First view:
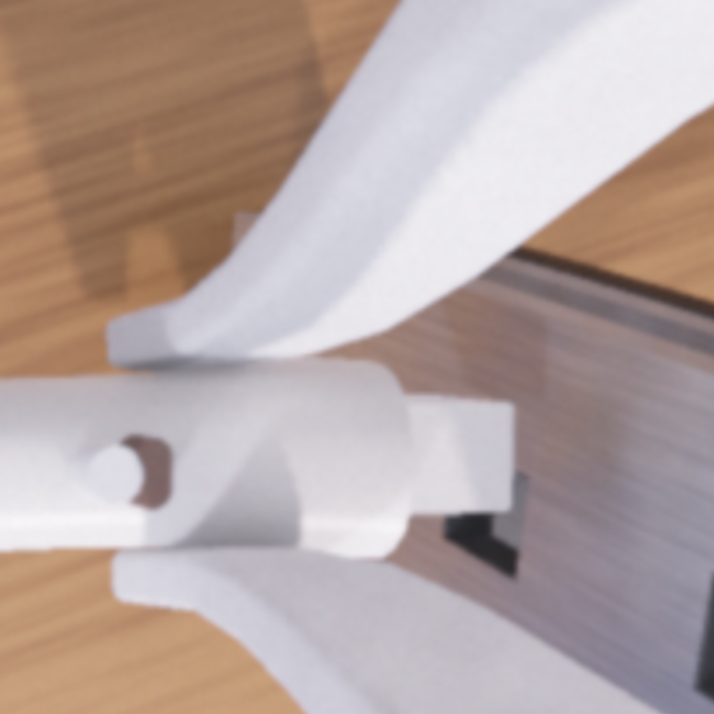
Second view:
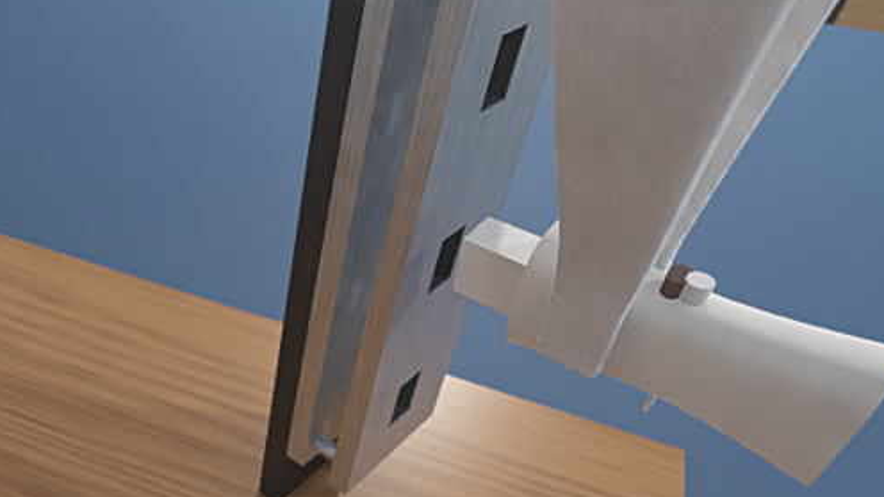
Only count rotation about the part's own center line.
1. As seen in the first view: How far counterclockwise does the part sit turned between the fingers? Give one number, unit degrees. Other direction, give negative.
-6
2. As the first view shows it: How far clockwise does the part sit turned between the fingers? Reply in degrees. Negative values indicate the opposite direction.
6
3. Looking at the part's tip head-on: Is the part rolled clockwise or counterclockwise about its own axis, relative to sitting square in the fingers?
counterclockwise
